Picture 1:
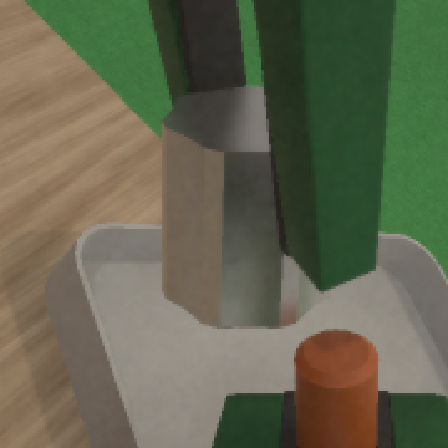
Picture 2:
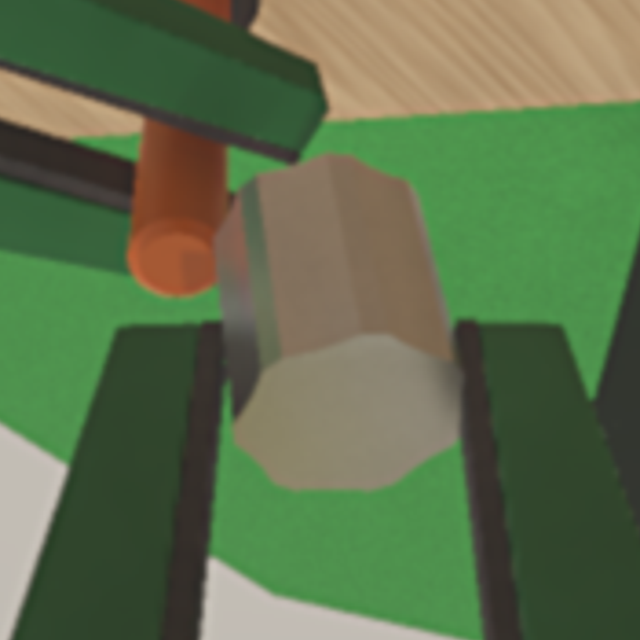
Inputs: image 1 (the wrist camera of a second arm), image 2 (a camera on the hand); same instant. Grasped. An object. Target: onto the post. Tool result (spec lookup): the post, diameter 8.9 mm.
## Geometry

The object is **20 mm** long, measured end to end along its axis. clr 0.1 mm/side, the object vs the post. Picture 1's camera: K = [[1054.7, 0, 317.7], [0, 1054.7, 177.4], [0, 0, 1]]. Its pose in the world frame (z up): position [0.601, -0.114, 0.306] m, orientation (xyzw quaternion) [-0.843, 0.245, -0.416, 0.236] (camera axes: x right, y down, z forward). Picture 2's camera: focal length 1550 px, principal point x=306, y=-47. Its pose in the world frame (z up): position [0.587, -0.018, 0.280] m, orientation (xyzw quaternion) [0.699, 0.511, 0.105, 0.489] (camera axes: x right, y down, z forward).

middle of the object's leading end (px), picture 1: x=246, y=285
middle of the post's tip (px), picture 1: x=336, y=351
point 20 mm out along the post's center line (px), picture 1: x=336, y=192
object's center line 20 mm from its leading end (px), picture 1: x=252, y=119
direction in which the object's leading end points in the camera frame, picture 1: [-0.06, 0.90, 0.43]
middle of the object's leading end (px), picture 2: x=318, y=230
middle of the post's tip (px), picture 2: x=177, y=265
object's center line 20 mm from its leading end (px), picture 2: x=352, y=416
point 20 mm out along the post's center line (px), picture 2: x=168, y=429
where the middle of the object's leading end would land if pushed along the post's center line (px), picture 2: x=318, y=220
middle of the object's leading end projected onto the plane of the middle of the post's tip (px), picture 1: x=246, y=296
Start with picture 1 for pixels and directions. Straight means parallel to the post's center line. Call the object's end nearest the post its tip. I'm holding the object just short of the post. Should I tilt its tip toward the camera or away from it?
Away from the camera.
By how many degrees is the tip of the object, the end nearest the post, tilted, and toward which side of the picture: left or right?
4.5° to the left
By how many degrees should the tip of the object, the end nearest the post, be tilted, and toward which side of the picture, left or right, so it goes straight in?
4.5° to the right
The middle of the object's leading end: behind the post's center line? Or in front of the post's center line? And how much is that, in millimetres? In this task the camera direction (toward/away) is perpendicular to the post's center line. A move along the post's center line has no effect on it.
behind, 9 mm
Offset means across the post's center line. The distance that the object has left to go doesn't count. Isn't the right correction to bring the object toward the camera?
Yes
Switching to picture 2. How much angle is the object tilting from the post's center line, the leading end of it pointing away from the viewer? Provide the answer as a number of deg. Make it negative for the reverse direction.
-7.3
